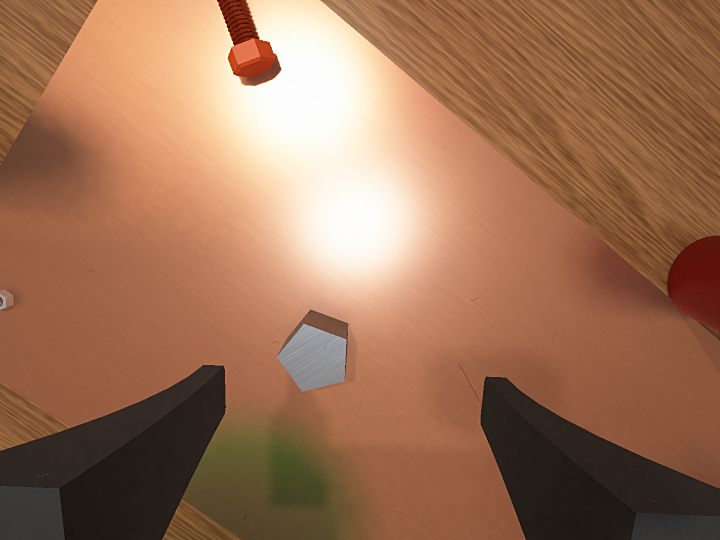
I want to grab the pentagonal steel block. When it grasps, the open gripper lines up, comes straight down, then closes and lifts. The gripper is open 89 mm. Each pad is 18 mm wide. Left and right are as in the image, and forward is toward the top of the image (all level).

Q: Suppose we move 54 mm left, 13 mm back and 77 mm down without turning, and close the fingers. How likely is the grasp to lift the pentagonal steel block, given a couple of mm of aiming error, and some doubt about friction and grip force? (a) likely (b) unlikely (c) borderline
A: b
